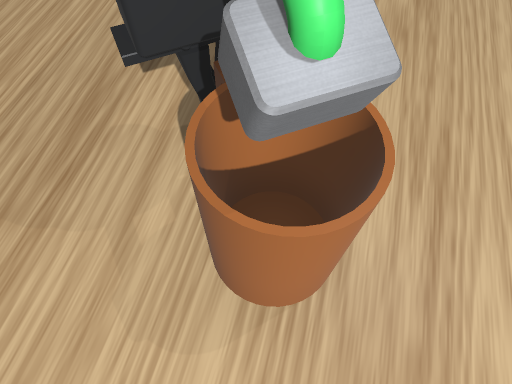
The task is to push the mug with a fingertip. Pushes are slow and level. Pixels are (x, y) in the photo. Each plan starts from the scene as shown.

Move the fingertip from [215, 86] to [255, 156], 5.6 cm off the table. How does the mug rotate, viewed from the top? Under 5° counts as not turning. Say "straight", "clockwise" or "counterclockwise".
straight

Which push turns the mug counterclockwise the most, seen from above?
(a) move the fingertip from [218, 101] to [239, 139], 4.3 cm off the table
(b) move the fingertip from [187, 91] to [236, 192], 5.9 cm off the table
(b)
